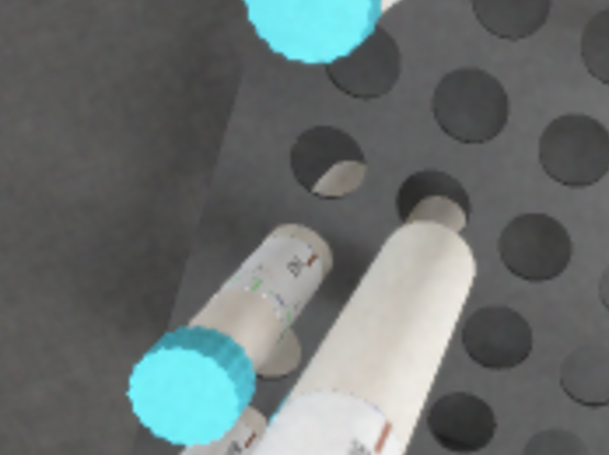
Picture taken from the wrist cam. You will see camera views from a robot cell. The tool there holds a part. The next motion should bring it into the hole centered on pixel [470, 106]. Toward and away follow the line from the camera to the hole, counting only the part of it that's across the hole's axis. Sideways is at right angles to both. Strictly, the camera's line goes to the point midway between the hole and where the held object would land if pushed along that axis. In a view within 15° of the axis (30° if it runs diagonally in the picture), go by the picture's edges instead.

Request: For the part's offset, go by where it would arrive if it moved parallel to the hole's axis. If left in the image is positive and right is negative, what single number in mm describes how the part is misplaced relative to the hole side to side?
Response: -6.6 mm
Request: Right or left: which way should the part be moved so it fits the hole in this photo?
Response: left
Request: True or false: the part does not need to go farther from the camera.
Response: True
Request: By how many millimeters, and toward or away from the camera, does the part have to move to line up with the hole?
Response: 6.2 mm toward the camera.
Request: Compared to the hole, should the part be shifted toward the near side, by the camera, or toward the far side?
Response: Toward the near side, 6.2 mm.
